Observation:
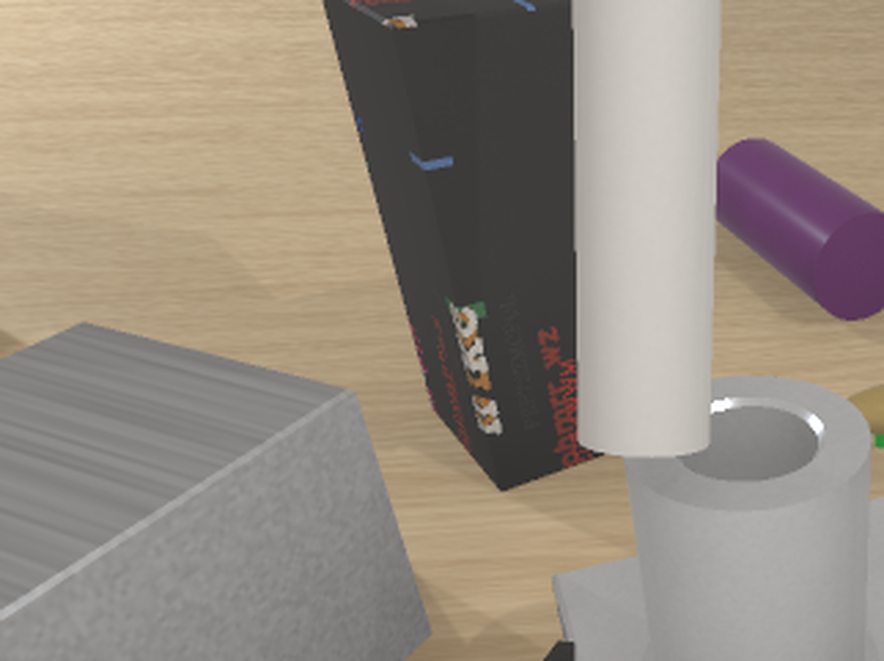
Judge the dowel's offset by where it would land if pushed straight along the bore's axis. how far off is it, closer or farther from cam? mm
closer, 8.8 mm
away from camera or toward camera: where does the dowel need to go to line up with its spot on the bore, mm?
away from camera, 8.8 mm
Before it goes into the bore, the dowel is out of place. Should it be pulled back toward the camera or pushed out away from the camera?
Pushed out
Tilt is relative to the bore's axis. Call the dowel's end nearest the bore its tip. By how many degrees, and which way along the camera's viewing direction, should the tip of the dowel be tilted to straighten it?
19.1° away from the camera
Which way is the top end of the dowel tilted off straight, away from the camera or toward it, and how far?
Away from the camera, 19.1 degrees
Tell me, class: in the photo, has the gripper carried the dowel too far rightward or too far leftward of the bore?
It has carried it too far leftward.
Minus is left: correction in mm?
10.3 mm
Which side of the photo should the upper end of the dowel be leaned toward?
The left.
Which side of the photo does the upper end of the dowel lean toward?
The right.
